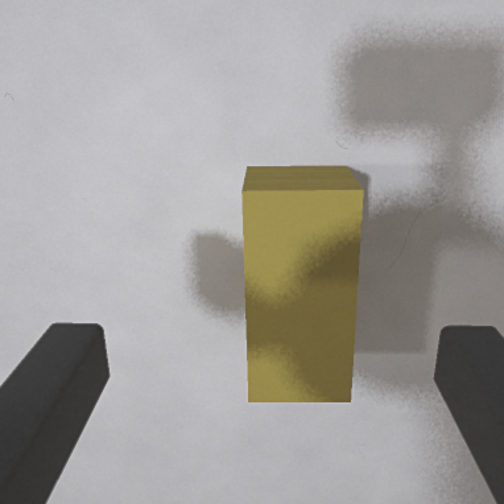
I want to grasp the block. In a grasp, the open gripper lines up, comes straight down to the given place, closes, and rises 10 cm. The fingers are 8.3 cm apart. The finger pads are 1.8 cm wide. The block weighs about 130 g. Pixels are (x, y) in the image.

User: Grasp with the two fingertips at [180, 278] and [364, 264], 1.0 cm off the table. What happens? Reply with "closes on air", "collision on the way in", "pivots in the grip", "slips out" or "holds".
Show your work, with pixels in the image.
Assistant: Way in: clear.
The fingers overlap it by 2.6 cm from their tips.
Width at the pads: 4.3 cm
Once gripped, the pads press on it head-on.
Weight: about 130 g
Center of mass: [297, 282], 0.2 cm horizontally from the middle of where it's gripped
The pads can hold that.
Answer: holds
